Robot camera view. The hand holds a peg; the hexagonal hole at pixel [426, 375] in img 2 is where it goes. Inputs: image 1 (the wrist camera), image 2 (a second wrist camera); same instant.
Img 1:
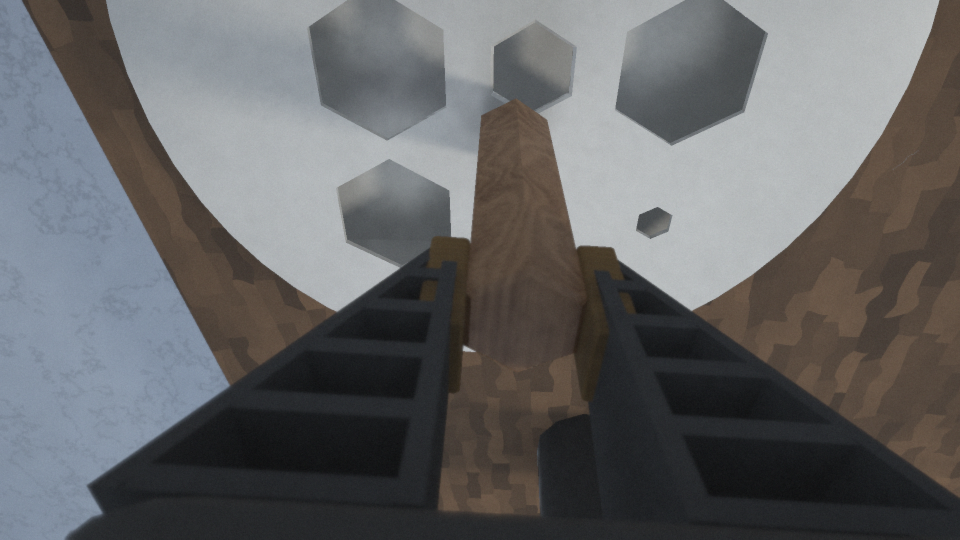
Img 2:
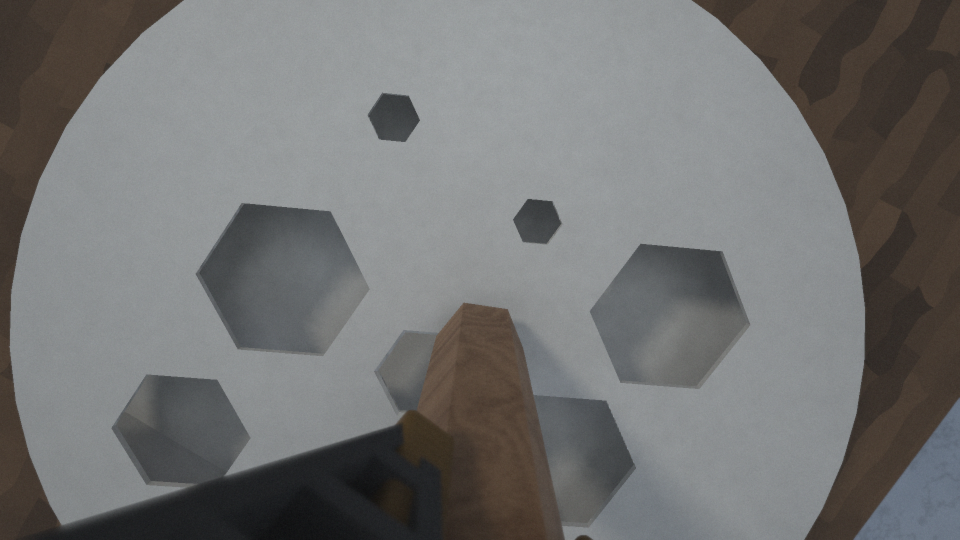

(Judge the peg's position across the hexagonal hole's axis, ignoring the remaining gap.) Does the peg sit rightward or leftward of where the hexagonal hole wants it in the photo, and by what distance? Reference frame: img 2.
Rightward, 16.8 mm

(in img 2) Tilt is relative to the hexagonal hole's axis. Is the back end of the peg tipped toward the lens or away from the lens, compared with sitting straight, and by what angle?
Away from the lens, 2°

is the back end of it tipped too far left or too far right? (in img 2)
left

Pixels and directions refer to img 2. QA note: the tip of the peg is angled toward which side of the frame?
Right

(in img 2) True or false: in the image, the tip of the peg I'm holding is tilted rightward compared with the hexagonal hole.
True

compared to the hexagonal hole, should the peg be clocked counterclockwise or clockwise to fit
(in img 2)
counterclockwise

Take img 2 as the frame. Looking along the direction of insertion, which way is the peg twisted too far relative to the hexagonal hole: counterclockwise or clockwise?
clockwise

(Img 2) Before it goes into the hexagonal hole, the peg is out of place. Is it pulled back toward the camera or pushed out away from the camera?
Pulled back

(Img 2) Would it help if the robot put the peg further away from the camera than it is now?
Yes

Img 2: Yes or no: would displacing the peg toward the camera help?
No
